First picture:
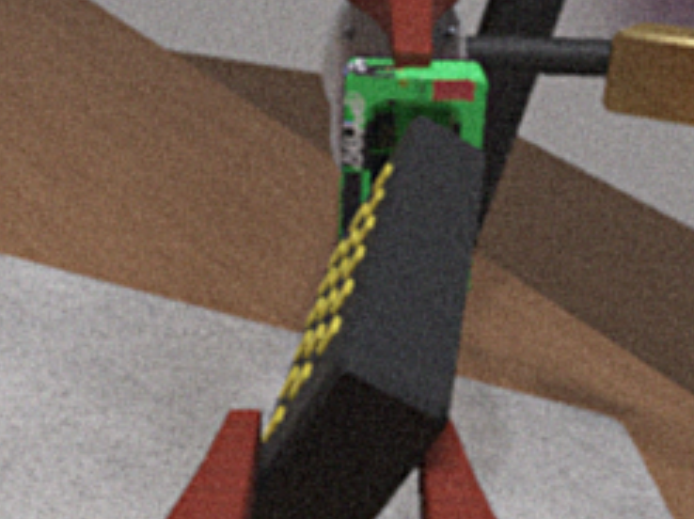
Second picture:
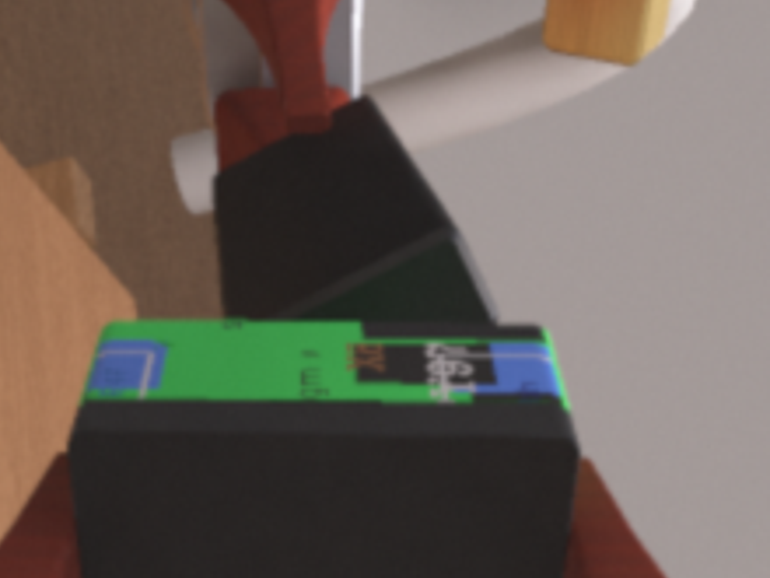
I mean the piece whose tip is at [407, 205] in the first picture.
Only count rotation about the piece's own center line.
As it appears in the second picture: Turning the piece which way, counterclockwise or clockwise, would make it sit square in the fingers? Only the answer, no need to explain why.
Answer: Clockwise

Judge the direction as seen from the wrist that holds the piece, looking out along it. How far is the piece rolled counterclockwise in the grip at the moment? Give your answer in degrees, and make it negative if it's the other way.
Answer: -26
